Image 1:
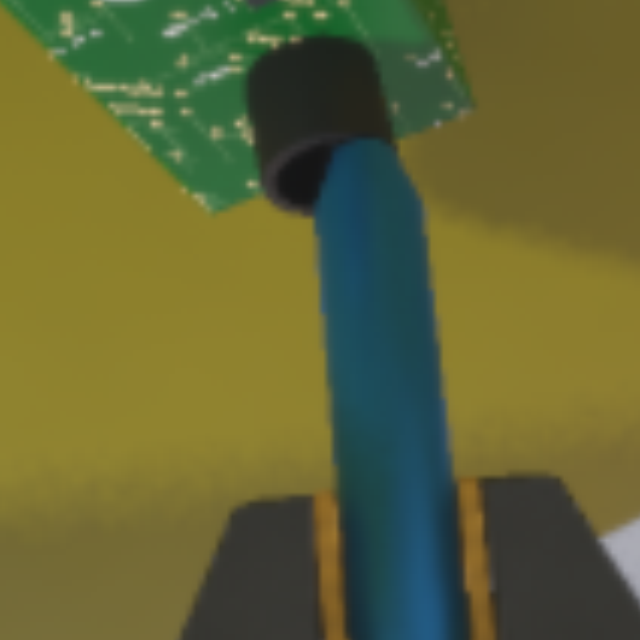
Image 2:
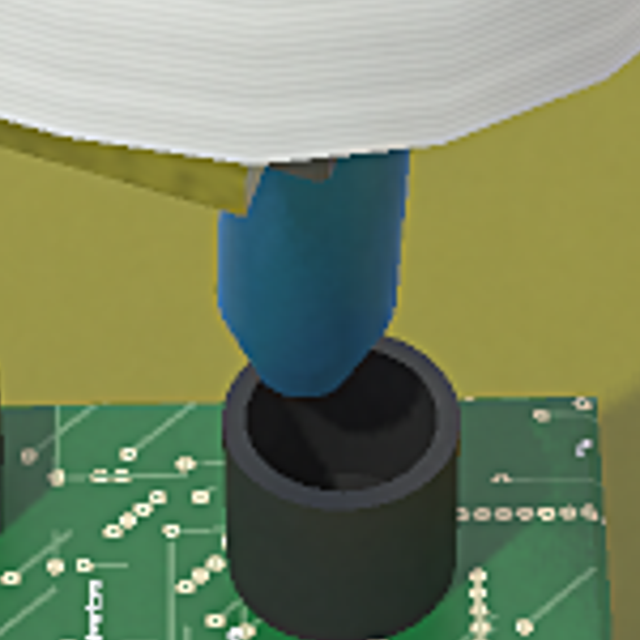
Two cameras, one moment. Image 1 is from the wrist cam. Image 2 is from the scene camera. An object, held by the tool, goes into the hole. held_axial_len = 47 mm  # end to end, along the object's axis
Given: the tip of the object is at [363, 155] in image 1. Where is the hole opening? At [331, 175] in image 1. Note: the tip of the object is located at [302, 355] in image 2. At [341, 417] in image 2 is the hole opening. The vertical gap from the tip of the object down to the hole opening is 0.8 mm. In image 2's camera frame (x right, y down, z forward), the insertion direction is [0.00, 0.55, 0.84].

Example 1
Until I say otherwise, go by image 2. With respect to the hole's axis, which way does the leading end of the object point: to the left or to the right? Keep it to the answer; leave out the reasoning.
left
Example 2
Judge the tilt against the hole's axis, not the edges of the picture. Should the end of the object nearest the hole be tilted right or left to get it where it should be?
right
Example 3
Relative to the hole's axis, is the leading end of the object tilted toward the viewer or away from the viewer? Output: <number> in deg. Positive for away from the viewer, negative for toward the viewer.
7.5
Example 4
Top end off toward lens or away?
toward
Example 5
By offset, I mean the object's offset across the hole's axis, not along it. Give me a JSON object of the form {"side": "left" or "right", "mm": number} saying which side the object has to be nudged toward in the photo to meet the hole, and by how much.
{"side": "right", "mm": 2.1}
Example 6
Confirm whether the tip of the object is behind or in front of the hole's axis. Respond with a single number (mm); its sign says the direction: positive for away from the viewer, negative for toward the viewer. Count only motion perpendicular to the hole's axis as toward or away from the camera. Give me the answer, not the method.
4.0
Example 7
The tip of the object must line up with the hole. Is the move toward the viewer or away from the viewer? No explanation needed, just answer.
toward
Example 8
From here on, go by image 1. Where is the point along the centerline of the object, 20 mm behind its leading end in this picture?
[382, 355]
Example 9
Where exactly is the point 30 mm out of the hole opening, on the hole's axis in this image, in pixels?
[394, 463]
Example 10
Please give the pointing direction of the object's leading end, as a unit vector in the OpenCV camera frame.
[-0.09, -0.95, 0.29]
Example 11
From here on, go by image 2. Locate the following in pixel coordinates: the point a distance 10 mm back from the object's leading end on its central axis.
[309, 247]
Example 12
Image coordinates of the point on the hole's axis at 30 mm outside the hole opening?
[339, 14]
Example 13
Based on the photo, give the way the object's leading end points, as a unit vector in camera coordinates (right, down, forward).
[-0.05, 0.43, 0.90]
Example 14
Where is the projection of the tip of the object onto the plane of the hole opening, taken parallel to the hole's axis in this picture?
[302, 364]
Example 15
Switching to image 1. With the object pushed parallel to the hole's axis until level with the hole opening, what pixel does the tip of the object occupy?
[362, 149]
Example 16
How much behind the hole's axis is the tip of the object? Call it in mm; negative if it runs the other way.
-3.0
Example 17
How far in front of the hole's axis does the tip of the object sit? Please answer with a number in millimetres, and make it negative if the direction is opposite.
3.0
